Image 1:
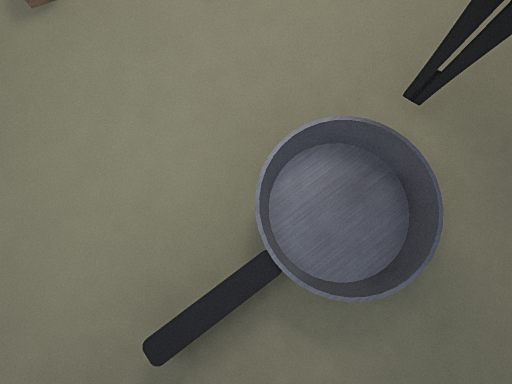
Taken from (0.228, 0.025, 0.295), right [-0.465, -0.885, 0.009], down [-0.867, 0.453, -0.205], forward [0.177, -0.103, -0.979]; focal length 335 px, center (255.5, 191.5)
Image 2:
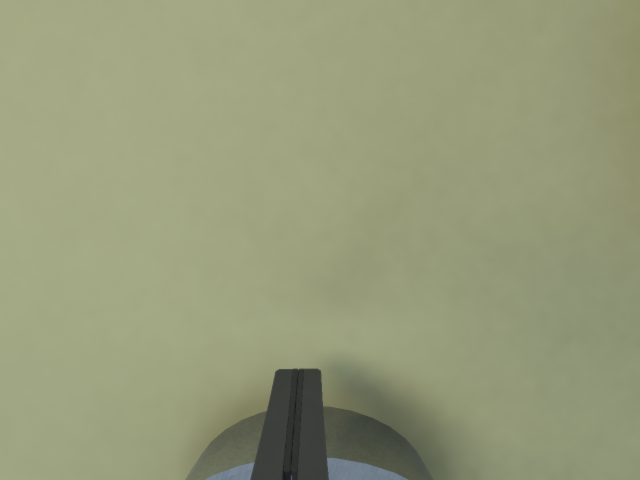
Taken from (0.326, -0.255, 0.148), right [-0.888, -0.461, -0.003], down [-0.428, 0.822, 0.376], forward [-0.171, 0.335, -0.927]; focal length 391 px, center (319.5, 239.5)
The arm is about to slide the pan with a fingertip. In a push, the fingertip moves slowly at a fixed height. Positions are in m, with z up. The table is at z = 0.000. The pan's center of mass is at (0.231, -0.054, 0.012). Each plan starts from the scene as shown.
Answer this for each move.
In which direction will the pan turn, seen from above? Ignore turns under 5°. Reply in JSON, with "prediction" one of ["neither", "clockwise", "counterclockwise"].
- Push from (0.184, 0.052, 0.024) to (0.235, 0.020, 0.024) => {"prediction": "clockwise"}
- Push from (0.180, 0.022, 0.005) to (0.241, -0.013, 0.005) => {"prediction": "clockwise"}
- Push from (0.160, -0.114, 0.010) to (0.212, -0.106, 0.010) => {"prediction": "counterclockwise"}
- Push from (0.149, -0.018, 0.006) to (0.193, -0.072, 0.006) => {"prediction": "counterclockwise"}
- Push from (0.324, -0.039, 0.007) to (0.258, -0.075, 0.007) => {"prediction": "clockwise"}
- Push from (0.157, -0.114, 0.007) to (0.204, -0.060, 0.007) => {"prediction": "clockwise"}
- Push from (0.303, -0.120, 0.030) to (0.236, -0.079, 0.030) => {"prediction": "clockwise"}
